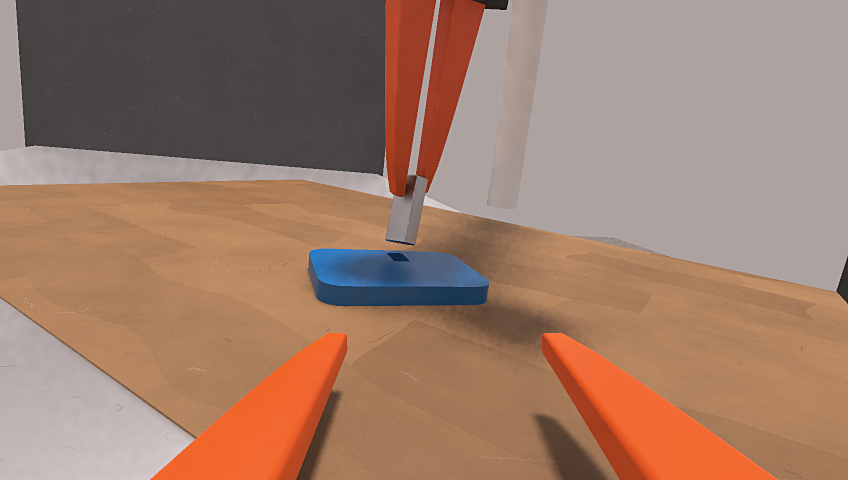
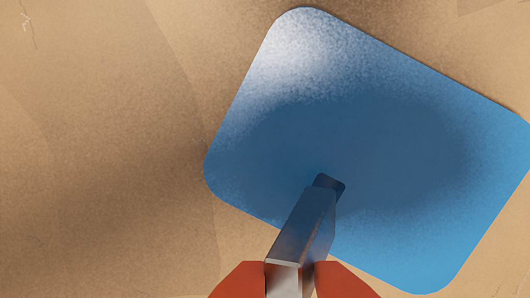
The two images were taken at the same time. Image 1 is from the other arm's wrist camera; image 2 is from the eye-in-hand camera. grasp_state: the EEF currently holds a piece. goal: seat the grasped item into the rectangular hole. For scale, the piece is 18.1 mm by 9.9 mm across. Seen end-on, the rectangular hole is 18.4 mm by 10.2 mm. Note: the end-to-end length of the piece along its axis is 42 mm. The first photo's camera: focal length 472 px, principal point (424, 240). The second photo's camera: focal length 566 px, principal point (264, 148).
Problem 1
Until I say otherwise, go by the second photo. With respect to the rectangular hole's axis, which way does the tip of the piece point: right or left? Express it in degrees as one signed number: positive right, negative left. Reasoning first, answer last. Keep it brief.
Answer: Tip at (320, 211)
30 mm back along its center line: (294, 266)
If it were straight, that would be at (324, 255)
The difference has a component of 30.6 px left
At about 3.78 px/mm, that's 30.6 / 3.78 = 8.1 mm
Its tail end leans asin(8.1 / 30) = 16° that way, so its tip points right
Final answer: +16
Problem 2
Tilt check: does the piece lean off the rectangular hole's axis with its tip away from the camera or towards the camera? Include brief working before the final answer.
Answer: Tip at (320, 211)
30 mm back along its center line: (294, 266)
If it were straight, that would be at (324, 255)
The difference has a component of 11.2 px away from the camera
At about 3.43 px/mm, that's 11.2 / 3.43 = 3.3 mm
Its tail end leans asin(3.3 / 30) = 6° that way, so its tip points towards the camera
Final answer: towards
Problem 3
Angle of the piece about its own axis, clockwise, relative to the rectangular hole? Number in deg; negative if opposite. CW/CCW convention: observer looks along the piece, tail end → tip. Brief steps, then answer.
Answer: Across its tip, its midline runs from (307, 209) to (333, 213)
Matched to the rectangular hole, that would run from (309, 204) to (331, 218)
So it's rolled about 27° counterclockwise
Final answer: -27
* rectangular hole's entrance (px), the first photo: (398, 257)
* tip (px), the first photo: (399, 243)
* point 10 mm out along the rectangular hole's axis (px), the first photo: (399, 241)
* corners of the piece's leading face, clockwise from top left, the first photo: (385, 240), (404, 243), (414, 245), (395, 242)
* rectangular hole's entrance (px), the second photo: (319, 201)
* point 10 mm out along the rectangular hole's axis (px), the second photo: (320, 213)
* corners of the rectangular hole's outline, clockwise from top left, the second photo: (319, 171), (347, 185), (319, 231), (292, 217)
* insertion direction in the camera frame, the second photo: [0.06, -0.28, 0.96]
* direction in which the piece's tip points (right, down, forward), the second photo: [0.32, -0.39, 0.87]
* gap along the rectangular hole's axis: 8.7 mm
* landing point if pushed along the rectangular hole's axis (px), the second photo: (319, 201)
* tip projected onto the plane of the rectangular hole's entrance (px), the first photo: (398, 257)
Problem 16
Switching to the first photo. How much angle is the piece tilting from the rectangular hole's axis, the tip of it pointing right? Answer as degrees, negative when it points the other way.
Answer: -5
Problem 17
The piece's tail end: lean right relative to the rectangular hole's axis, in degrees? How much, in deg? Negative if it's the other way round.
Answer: +5
